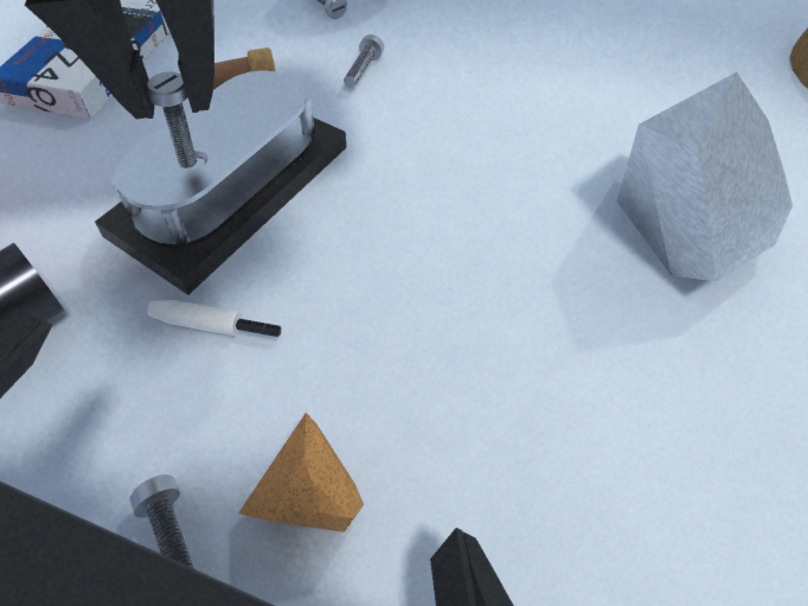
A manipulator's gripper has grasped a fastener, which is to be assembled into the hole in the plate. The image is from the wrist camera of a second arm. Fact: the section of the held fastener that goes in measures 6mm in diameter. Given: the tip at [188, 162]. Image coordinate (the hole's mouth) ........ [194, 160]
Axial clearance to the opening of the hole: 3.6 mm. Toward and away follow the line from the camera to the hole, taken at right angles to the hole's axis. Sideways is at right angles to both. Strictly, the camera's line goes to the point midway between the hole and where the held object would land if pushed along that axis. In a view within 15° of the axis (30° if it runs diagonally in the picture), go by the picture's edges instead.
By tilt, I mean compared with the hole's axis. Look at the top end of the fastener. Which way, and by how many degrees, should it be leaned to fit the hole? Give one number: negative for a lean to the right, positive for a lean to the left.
+2°
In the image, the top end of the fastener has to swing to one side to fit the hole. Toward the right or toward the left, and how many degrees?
Toward the left, 2°
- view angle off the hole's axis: 50 degrees
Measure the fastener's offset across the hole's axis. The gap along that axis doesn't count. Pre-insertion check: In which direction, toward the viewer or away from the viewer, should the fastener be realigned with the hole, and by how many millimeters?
Away from the viewer, 5 mm
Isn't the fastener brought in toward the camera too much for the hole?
Yes
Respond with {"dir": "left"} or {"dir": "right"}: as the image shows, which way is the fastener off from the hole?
{"dir": "left"}
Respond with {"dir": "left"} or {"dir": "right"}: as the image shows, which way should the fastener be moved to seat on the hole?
{"dir": "right"}
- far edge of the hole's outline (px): [192, 154]
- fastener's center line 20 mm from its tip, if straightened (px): [171, 113]
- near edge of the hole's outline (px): [196, 165]
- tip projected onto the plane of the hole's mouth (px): [190, 170]
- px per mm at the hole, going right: 3.1
